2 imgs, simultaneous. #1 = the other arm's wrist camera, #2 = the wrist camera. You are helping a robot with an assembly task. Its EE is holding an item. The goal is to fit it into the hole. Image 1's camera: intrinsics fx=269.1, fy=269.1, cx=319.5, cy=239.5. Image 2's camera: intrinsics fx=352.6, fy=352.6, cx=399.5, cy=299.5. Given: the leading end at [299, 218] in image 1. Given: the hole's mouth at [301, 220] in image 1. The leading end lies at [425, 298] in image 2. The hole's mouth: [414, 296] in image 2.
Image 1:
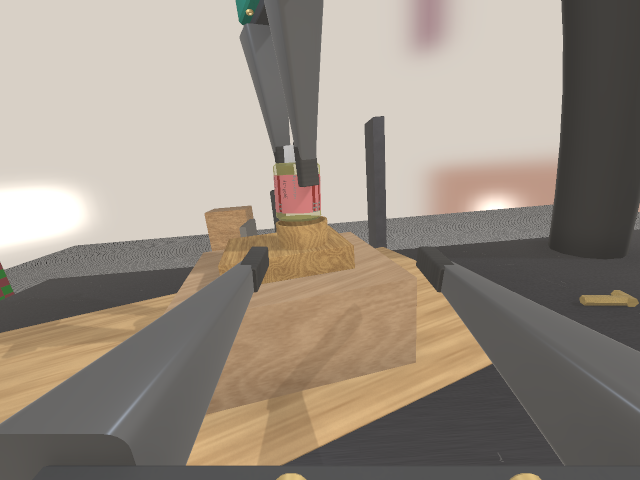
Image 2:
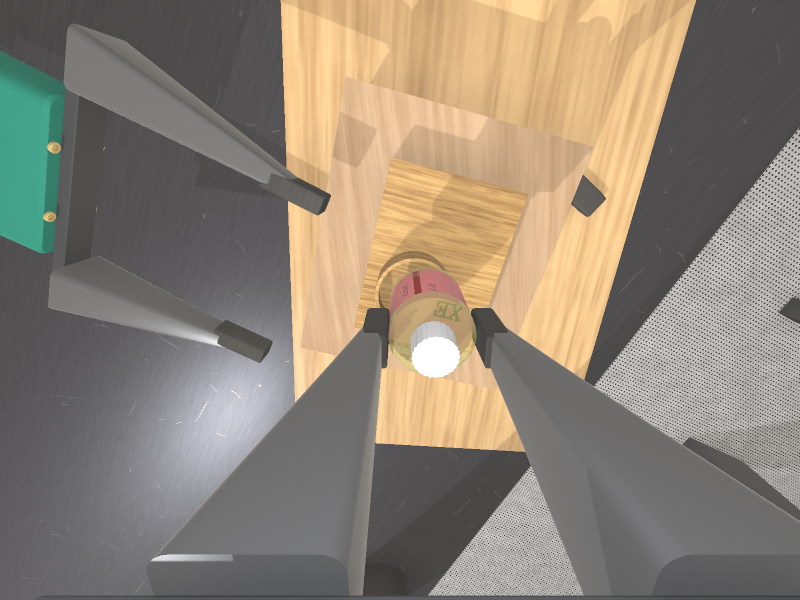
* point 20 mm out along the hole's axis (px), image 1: [298, 194]
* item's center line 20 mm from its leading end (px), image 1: [297, 192]
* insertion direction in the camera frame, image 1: [0.09, 0.96, 0.28]
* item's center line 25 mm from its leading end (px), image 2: [429, 321]
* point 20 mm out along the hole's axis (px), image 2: [415, 311]
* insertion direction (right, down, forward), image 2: [0.00, -0.35, 0.94]
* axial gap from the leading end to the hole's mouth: 0.11 cm
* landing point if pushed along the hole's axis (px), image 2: [425, 297]
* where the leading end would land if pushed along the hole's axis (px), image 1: [299, 219]

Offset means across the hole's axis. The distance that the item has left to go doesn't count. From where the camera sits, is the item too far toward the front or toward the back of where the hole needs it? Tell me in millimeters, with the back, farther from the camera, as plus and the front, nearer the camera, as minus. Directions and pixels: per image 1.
+5.5 mm

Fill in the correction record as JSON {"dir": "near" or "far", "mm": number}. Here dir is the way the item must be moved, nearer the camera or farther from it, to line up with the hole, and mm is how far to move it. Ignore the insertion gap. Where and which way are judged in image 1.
{"dir": "near", "mm": 5.5}

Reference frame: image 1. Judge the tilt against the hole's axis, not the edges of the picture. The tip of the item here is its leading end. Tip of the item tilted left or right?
Left
